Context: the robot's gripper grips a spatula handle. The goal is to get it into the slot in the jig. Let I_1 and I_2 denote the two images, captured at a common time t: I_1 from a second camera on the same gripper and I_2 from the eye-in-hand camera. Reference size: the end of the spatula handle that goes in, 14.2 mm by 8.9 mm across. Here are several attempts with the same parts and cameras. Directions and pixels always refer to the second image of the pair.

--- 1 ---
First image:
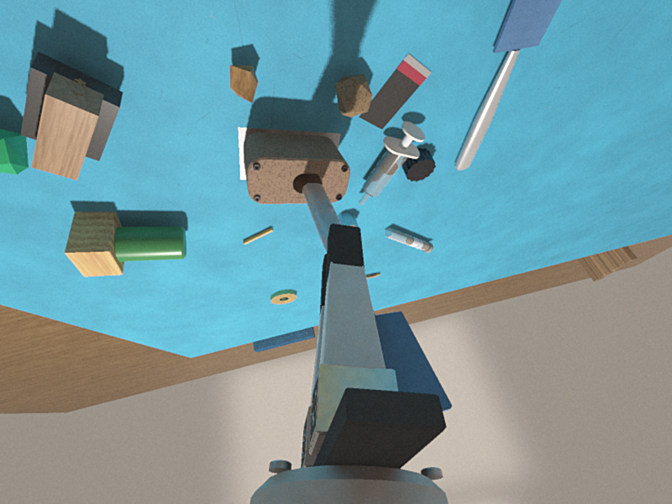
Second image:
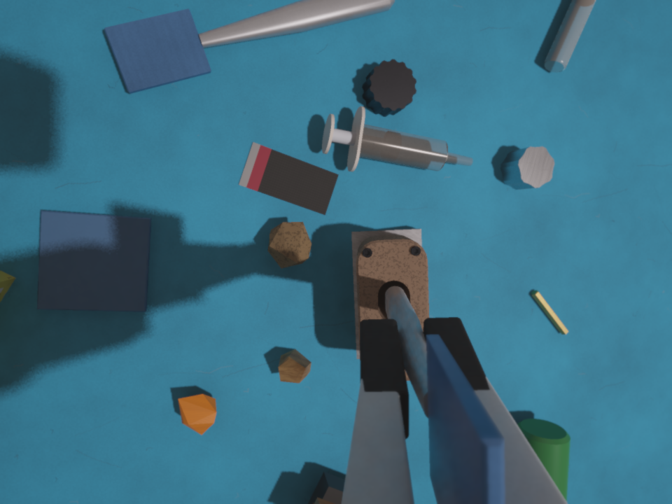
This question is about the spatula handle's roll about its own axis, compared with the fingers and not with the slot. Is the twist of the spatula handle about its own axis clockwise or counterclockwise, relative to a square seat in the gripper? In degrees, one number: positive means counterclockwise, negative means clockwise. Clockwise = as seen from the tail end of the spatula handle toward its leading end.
0
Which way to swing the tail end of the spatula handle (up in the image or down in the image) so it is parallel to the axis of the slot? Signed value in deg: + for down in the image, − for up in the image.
0
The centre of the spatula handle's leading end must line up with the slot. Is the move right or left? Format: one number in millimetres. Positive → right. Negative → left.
0.1
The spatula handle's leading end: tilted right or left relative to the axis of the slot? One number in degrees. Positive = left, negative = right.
0
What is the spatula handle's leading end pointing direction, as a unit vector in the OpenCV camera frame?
[0.06, -0.08, 0.99]

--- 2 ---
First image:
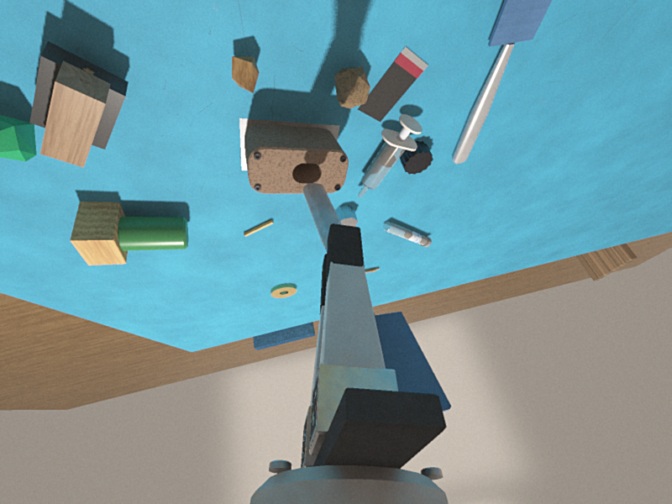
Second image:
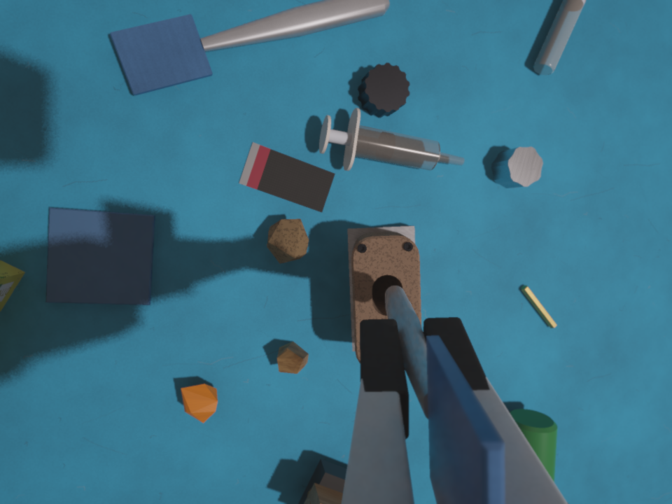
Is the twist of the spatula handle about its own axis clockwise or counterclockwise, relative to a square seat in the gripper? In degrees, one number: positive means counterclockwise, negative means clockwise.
0
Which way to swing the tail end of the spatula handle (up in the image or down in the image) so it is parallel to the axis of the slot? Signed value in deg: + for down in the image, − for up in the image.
0
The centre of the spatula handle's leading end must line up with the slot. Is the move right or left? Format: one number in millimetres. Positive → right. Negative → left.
-2.3
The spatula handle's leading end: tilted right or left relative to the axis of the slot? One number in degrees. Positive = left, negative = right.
0
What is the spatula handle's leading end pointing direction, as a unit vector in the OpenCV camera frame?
[0.06, -0.08, 0.99]
